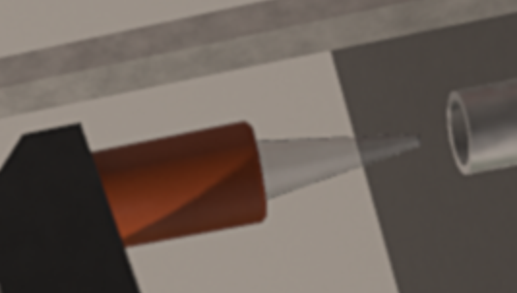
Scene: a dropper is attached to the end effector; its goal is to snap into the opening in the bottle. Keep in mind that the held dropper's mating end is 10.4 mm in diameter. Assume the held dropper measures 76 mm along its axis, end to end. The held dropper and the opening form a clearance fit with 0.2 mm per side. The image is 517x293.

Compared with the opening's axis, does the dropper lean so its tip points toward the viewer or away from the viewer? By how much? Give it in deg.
0°
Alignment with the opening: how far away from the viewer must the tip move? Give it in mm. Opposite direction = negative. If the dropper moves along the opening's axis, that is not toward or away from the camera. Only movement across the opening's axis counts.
0
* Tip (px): [419, 139]
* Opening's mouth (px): [459, 132]
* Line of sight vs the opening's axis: 77°
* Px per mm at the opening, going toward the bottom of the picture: 6.1
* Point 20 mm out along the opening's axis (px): [335, 156]
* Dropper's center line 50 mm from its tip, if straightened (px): [121, 196]
